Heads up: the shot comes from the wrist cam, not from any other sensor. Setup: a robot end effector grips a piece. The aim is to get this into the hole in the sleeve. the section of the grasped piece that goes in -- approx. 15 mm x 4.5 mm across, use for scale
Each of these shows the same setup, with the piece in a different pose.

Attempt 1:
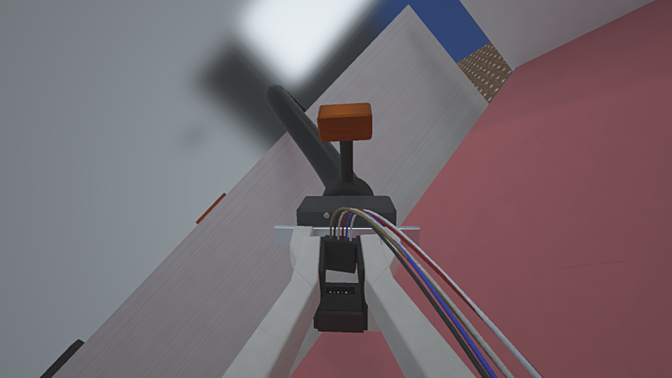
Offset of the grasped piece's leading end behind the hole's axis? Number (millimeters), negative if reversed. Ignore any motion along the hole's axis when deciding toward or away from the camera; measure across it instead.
5
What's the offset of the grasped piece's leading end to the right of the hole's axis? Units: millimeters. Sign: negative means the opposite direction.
1
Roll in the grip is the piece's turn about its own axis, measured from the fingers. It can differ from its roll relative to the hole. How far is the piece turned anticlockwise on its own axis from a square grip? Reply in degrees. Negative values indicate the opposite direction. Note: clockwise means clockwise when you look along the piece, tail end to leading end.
-14
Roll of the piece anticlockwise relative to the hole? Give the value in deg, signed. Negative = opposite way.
-10
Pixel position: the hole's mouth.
(340, 290)

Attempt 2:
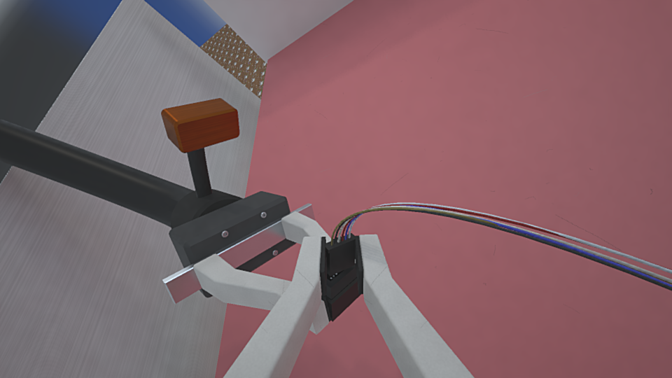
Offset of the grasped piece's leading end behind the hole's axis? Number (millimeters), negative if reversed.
-1
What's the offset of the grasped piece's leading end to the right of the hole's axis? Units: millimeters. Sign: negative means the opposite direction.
2
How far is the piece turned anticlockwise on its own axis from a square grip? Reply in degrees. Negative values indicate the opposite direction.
30
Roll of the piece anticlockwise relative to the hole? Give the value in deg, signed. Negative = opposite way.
-15
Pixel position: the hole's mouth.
(337, 270)

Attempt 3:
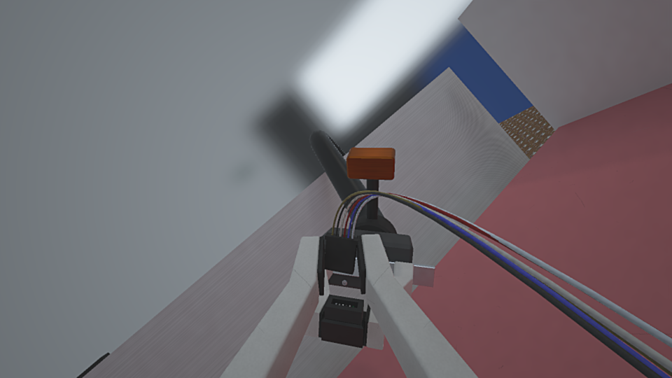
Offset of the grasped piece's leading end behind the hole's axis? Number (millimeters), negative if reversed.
-12
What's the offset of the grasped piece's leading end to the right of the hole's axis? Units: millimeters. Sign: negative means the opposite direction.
-3
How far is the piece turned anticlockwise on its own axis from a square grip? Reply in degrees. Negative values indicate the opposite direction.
-13
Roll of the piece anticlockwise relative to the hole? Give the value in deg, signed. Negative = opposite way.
0
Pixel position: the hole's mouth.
(344, 303)

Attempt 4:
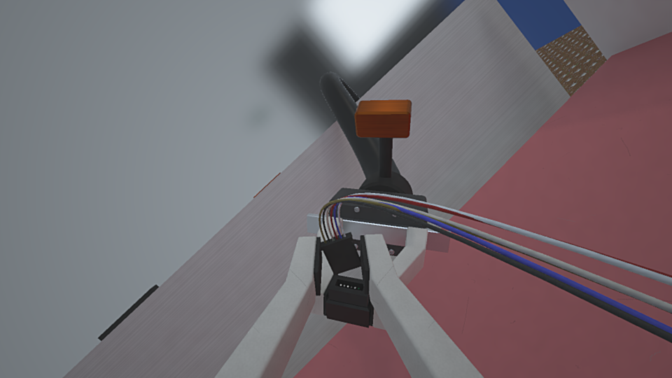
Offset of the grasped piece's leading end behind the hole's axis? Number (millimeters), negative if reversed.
-2
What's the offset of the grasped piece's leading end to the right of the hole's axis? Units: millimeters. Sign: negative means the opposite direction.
-1
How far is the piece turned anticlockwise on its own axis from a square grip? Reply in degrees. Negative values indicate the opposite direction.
1
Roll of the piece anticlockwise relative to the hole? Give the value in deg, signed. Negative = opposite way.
18
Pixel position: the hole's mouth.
(349, 284)

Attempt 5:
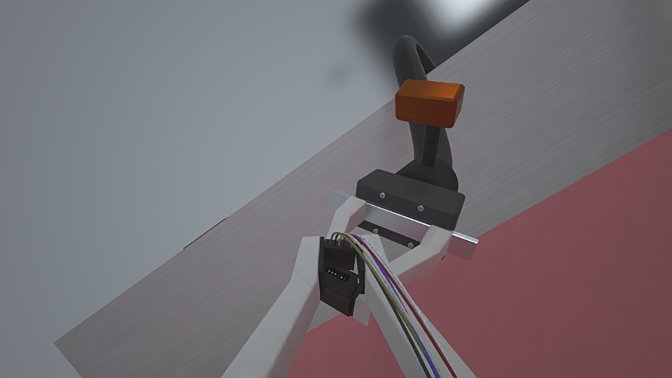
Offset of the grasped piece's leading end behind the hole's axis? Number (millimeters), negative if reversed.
-1
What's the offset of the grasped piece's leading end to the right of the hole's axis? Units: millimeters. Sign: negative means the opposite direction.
2
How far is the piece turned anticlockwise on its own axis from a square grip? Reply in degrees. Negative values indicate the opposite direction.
-11
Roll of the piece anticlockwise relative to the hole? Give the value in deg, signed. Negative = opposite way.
23
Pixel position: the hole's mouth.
(336, 273)

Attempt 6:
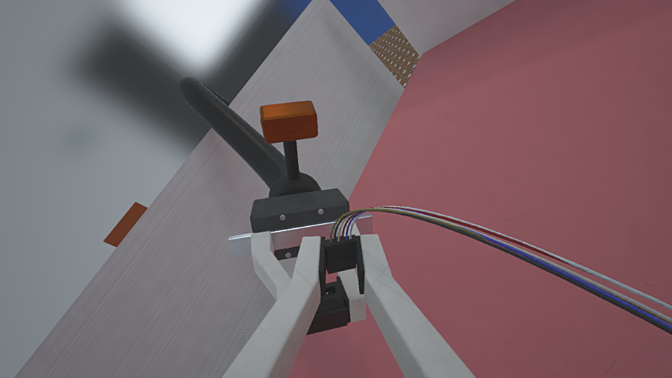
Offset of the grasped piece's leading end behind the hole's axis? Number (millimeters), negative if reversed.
2
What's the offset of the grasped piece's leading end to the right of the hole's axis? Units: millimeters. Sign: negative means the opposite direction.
11
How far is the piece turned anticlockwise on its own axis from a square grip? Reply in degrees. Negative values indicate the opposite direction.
16
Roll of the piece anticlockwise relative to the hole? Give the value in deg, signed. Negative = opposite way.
3
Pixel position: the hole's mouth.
(321, 292)
